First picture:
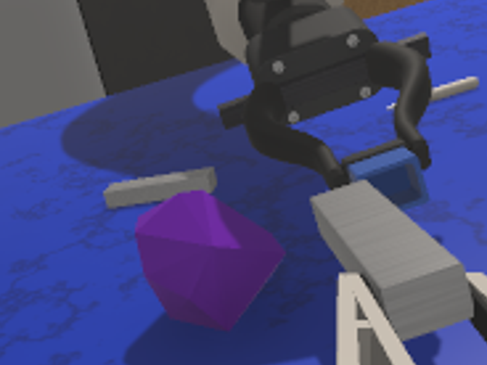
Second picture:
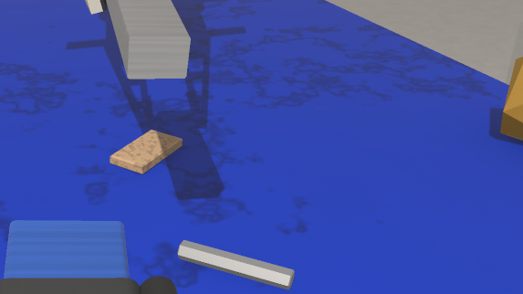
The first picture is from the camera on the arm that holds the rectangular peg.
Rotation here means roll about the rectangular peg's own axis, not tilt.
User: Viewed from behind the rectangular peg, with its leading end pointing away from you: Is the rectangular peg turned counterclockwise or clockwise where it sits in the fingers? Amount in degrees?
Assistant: Counterclockwise, 17°
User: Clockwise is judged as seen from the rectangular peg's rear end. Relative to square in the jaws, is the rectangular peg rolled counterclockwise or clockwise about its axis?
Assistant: Counterclockwise
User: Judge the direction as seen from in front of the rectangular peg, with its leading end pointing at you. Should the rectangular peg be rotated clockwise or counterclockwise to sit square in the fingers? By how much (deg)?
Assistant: Counterclockwise, 17°
